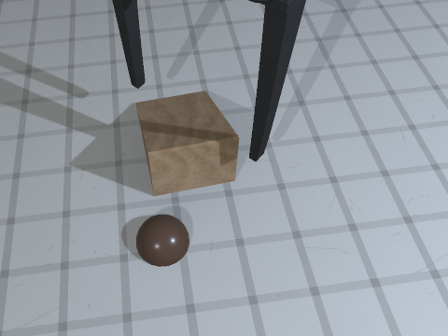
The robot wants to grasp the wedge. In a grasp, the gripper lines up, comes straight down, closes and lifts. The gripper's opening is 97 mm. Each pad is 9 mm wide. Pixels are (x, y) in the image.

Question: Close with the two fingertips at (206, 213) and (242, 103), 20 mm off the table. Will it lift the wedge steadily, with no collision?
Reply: No.
